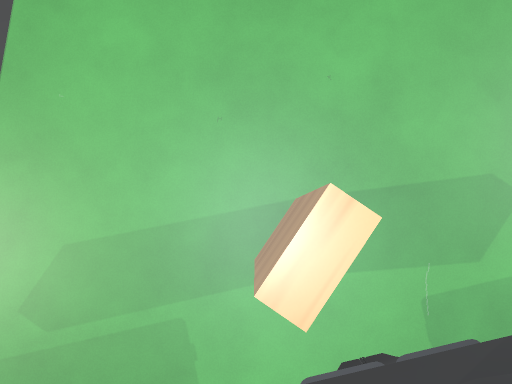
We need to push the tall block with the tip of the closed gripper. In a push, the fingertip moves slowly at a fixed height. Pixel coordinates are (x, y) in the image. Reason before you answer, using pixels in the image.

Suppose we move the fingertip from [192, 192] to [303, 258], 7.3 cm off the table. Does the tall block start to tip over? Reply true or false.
Center of mass: [299, 244]
The push is 7.3 cm up, and the edge of the base is 1.0 cm past the center of mass.
Tipping takes table friction over about 0.1, and most tables have more.
Answer: true
